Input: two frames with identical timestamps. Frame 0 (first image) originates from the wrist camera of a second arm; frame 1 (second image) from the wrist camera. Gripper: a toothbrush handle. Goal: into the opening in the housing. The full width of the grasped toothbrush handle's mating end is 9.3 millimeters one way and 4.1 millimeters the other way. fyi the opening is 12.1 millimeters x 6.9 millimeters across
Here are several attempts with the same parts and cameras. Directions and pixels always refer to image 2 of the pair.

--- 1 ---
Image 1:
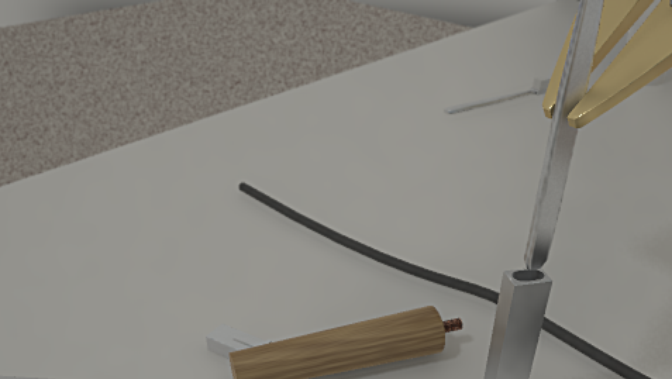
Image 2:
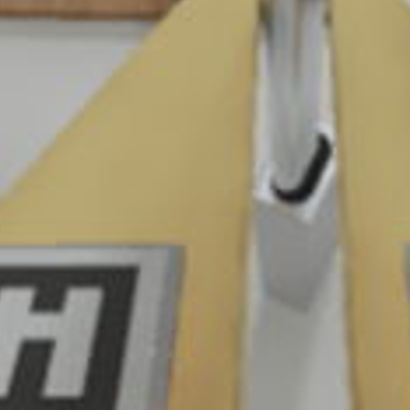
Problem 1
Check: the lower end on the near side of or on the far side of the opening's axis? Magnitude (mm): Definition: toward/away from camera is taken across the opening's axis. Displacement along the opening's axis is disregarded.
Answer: near side, 1.2 mm
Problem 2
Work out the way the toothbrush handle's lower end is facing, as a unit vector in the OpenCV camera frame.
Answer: [-0.01, 0.41, 0.91]

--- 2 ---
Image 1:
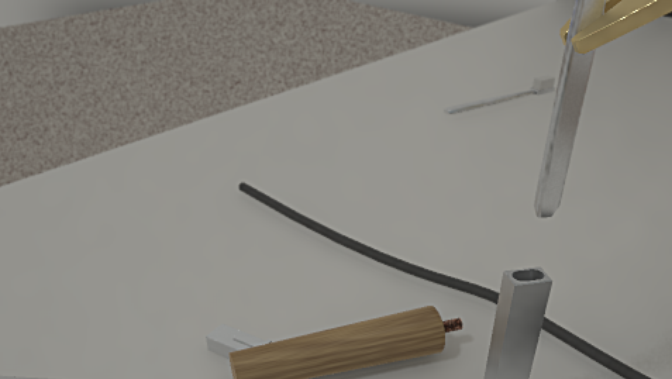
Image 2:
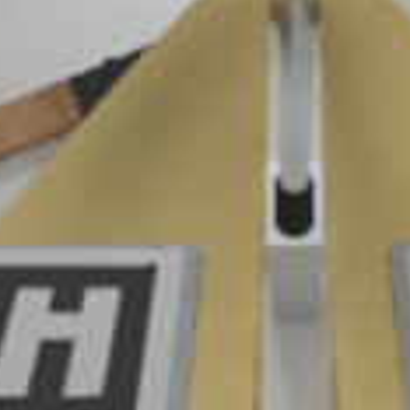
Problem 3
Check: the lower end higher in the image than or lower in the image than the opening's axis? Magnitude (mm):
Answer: lower, 1.3 mm
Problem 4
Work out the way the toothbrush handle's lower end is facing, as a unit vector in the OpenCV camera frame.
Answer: [-0.01, 0.41, 0.91]

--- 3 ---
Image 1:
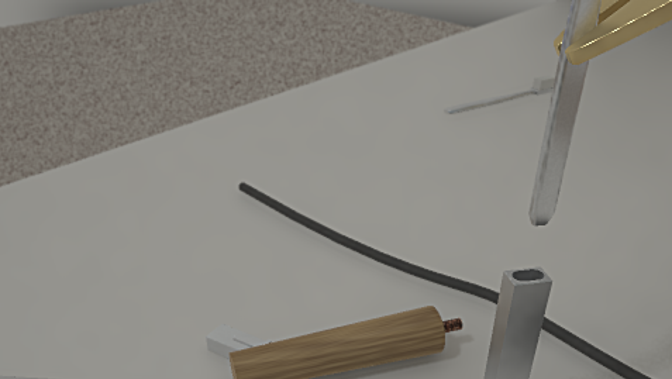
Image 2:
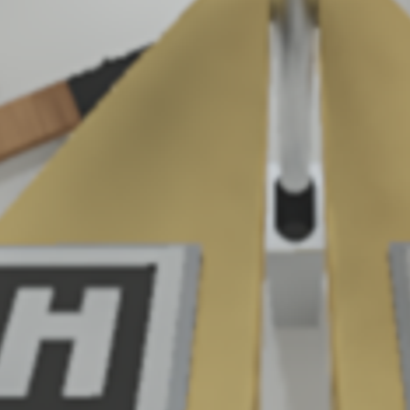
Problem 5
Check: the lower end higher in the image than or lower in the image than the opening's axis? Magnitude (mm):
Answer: 0.0 mm
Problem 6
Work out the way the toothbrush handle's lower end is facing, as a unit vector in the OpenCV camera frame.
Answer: [-0.01, 0.41, 0.91]

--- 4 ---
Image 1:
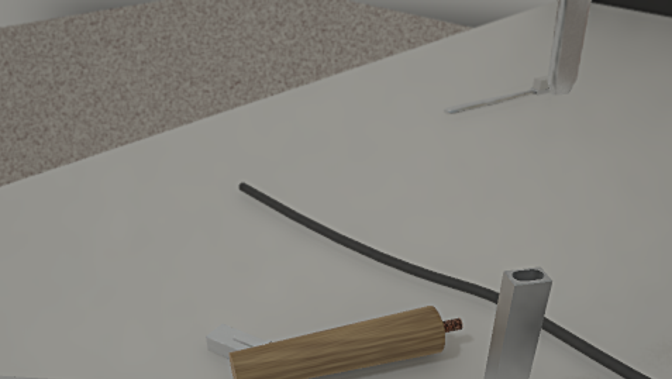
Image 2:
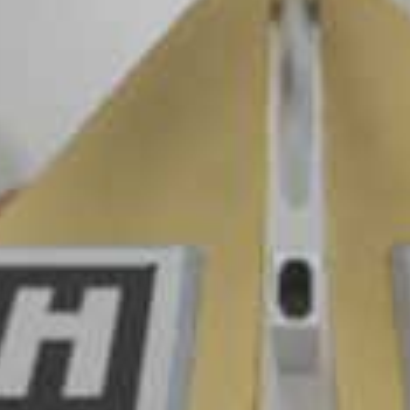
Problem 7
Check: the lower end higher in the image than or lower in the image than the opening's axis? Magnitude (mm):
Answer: higher, 2.2 mm
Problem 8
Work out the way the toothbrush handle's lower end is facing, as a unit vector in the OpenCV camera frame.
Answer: [-0.01, 0.46, 0.89]

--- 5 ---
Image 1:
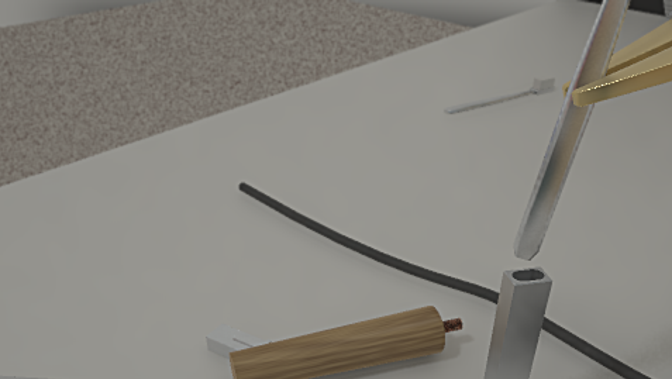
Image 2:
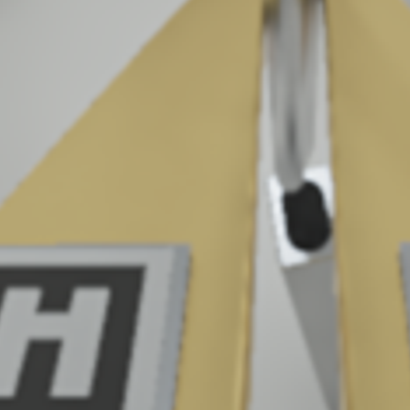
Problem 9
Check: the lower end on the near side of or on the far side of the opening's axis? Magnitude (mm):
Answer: far side, 3.7 mm
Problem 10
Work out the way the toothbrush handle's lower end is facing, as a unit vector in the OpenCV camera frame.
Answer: [-0.01, 0.41, 0.91]
